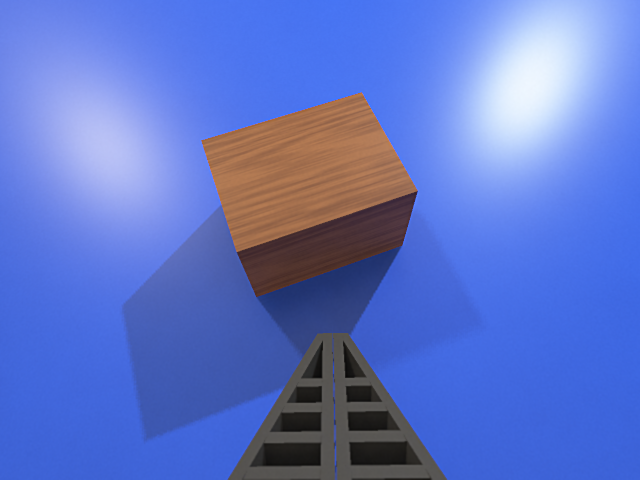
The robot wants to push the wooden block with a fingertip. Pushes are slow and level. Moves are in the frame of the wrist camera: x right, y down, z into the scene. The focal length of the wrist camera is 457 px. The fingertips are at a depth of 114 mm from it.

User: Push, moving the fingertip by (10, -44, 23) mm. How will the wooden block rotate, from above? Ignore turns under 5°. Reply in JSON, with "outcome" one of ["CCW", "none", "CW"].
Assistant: {"outcome": "CCW"}
